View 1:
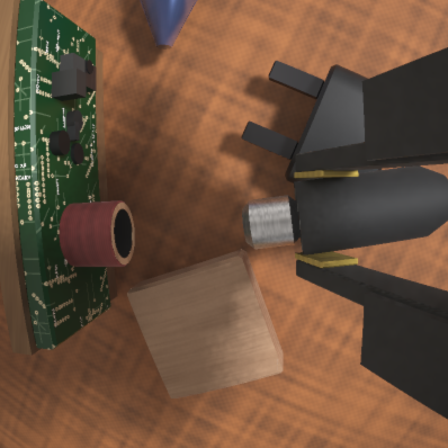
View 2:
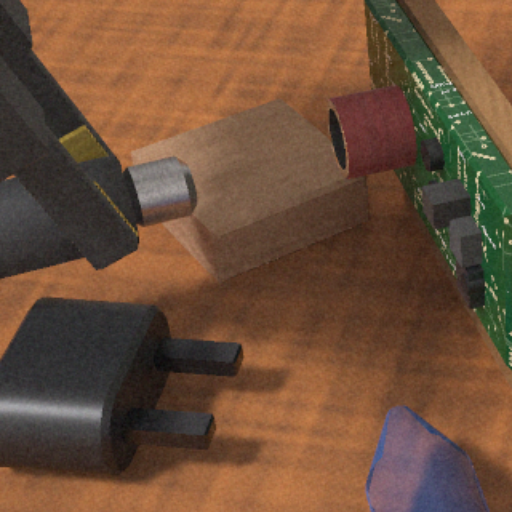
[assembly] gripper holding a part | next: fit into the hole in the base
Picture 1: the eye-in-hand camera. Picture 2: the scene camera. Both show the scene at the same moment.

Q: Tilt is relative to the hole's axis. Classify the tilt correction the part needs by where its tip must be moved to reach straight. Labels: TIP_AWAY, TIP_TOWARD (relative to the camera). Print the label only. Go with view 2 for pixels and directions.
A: TIP_TOWARD
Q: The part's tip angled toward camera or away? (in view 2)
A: away
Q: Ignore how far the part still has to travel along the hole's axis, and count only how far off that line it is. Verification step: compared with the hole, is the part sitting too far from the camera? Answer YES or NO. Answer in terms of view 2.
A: YES
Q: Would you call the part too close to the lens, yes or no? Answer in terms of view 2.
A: No
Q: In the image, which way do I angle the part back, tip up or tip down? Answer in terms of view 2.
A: Tip down
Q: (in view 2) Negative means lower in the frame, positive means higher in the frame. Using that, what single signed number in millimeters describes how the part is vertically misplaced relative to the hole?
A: -2.9 mm
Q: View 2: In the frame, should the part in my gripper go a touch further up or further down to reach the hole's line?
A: up
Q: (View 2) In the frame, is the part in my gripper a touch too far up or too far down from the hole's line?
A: down
